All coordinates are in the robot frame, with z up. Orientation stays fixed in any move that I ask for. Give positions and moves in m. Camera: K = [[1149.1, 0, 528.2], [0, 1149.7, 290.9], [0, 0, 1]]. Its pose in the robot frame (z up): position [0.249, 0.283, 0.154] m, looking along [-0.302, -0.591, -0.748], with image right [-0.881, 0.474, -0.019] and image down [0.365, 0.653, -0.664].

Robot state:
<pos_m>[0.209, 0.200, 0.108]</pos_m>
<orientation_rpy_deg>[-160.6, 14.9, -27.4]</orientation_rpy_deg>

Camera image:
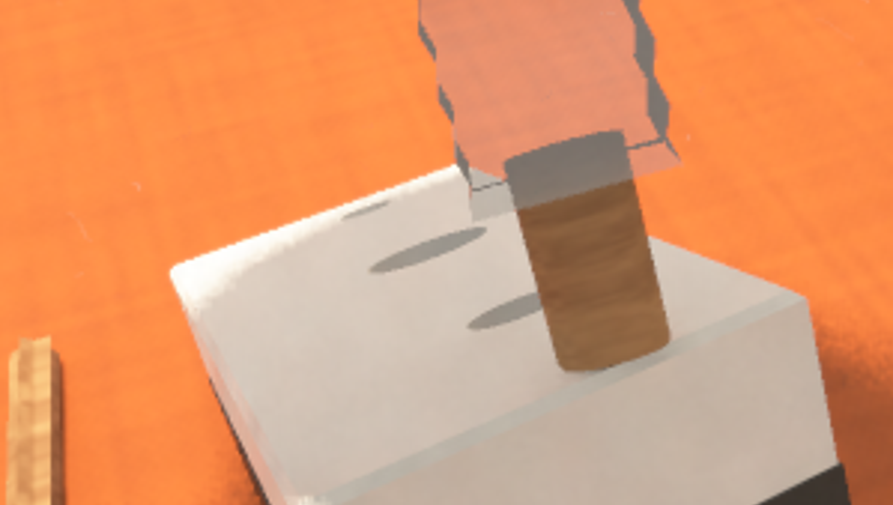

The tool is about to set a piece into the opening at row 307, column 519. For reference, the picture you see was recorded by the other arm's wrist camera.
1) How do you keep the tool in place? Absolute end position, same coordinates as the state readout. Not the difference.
[0.209, 0.200, 0.108]

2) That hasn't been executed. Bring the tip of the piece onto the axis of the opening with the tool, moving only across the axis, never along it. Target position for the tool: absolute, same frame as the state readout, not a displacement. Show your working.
Now at [0.209, 0.200, 0.108]
Move by [0.001, -0.018, -0.011]
x: 0.209 + 0.001 = 0.210
y: 0.200 - 0.018 = 0.182
z: 0.108 - 0.011 = 0.097
=> [0.210, 0.182, 0.097]
